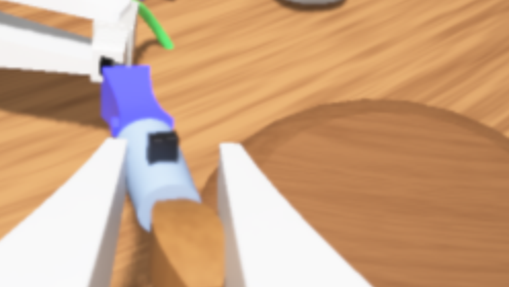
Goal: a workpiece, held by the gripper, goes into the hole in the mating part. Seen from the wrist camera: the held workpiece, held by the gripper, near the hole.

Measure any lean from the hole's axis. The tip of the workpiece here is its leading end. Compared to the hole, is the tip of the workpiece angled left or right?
Left.
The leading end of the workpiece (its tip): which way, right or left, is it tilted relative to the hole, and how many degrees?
Left, 15°
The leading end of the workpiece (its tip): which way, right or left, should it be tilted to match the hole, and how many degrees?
Right, 15°
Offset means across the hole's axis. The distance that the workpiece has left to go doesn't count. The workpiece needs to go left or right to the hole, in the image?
Left
